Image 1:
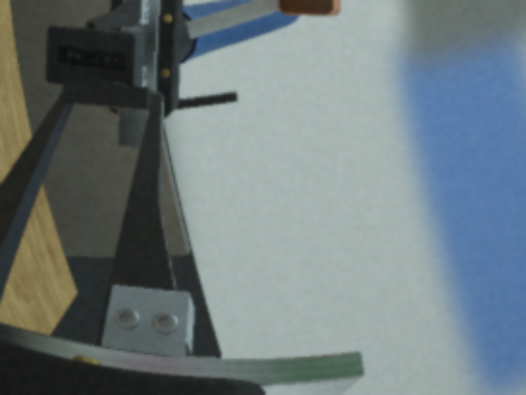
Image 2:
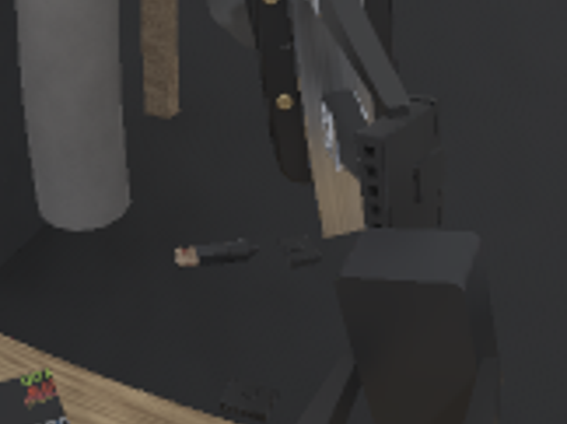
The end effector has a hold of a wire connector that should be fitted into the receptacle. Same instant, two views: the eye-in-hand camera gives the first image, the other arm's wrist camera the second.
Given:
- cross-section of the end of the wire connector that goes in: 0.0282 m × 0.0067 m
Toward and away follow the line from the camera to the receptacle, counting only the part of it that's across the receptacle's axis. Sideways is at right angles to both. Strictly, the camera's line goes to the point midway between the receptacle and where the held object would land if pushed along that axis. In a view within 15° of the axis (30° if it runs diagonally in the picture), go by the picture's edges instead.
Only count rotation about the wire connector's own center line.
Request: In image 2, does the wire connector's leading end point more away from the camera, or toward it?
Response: toward
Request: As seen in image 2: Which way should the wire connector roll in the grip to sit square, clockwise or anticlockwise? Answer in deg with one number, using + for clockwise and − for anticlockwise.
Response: 1
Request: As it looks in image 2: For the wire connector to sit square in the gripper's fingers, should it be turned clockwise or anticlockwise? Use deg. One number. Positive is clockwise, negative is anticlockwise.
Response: 1
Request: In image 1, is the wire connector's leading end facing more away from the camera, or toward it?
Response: away
